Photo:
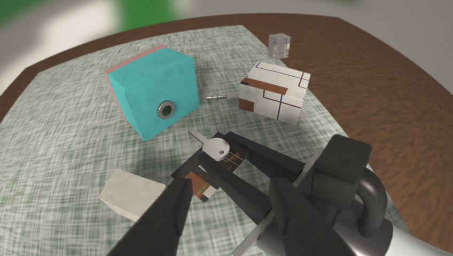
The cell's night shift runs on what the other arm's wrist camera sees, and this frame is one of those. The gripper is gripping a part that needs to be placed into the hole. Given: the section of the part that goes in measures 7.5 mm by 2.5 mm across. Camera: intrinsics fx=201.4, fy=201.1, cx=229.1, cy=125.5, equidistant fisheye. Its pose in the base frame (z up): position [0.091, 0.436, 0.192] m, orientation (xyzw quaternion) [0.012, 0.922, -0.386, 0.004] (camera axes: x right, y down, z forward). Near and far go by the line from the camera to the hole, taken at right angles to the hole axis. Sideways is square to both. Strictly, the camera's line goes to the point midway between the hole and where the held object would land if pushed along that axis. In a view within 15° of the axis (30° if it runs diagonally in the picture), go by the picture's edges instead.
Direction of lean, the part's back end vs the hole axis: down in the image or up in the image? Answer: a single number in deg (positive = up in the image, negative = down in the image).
0
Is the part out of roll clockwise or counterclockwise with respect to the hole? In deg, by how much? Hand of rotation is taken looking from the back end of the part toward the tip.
Unclear from this view: somewhere between 39 deg clockwise and 11 deg counterclockwise. I'd look again from closer, or from another side.
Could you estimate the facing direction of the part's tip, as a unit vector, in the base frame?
[0.71, -0.70, 0.00]
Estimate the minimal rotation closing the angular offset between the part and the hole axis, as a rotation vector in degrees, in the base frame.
[0, 0, 0]
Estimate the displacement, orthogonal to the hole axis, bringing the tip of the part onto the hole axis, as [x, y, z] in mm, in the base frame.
[0.1, 0.1, 0.1]
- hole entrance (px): x=166, y=110
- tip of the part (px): x=189, y=128
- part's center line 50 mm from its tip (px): x=224, y=155
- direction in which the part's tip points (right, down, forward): [-0.73, -0.47, 0.50]
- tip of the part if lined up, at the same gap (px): x=189, y=128
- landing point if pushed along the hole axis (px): x=166, y=110
